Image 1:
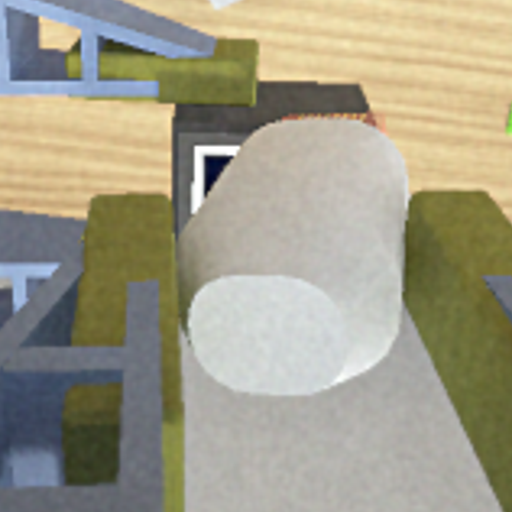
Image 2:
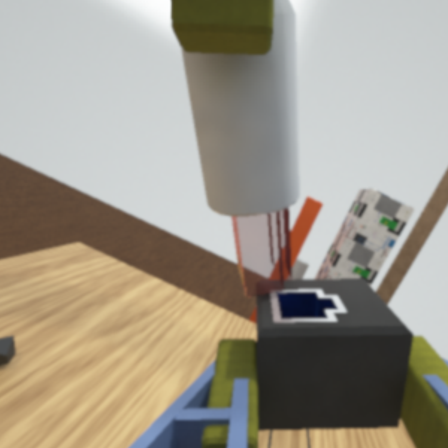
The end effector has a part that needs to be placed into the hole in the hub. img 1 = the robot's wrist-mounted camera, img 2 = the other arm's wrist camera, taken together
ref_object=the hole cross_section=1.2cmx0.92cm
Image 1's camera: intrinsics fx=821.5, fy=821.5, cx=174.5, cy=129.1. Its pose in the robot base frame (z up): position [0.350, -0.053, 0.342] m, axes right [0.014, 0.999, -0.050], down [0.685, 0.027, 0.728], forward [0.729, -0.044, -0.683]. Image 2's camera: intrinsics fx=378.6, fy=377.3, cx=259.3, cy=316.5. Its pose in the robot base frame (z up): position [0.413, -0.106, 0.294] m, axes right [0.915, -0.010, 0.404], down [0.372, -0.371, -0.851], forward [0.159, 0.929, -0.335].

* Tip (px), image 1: (335, 140)
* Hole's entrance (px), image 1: (252, 182)
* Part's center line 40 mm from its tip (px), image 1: (274, 310)
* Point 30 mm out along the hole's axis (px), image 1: (257, 331)
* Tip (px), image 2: (259, 278)
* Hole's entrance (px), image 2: (300, 304)
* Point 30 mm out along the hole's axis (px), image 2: (306, 92)
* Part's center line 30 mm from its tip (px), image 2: (241, 90)
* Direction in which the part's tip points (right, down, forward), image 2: [0.08, 0.81, 0.58]
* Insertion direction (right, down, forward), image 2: [0.01, 0.92, 0.39]
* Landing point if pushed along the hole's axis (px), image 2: (259, 286)
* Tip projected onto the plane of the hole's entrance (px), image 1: (333, 135)
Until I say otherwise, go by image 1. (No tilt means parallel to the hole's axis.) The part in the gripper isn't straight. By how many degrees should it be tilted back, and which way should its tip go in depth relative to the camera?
7°, tip toward the camera
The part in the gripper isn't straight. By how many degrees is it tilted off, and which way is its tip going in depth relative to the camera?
7°, tip away from the camera
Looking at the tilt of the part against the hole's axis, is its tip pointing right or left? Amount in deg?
Right, 11°
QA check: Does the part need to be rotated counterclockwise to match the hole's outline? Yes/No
No
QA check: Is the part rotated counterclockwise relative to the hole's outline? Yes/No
Yes
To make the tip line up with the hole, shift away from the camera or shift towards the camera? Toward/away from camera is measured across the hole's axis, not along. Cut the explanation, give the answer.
Away
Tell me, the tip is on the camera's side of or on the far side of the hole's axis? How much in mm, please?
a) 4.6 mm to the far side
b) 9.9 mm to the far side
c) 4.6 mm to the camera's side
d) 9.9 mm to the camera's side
c
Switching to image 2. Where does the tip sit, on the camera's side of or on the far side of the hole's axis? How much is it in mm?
Far side, 8.9 mm
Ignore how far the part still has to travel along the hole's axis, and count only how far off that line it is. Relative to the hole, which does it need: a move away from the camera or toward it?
toward
